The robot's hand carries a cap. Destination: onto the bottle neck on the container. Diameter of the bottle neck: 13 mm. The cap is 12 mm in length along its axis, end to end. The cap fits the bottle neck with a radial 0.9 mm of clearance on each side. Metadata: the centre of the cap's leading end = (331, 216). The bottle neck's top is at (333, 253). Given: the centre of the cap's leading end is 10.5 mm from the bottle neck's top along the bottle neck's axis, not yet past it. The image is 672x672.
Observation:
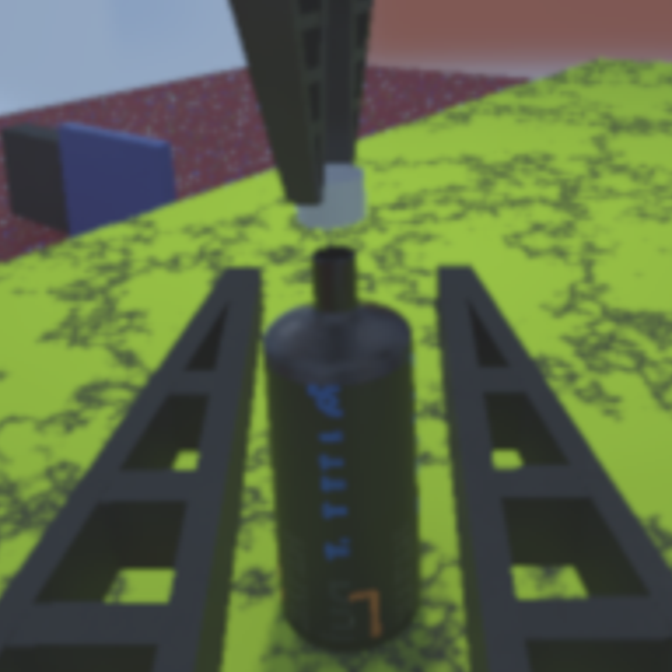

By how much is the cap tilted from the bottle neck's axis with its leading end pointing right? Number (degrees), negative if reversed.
0

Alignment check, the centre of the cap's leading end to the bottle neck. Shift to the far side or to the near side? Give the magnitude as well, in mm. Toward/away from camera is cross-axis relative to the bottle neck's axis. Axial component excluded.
Can't tell exactly from this view: probably between 7.0 mm to the near side and 5.0 mm to the far side. I'd look again from closer, or from another side.

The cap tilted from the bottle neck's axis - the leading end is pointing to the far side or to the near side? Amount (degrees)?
0°
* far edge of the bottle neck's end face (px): (333, 244)
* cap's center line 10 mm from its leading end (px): (329, 181)
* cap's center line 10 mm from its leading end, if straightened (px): (329, 181)
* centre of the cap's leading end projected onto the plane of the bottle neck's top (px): (333, 253)
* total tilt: 0°
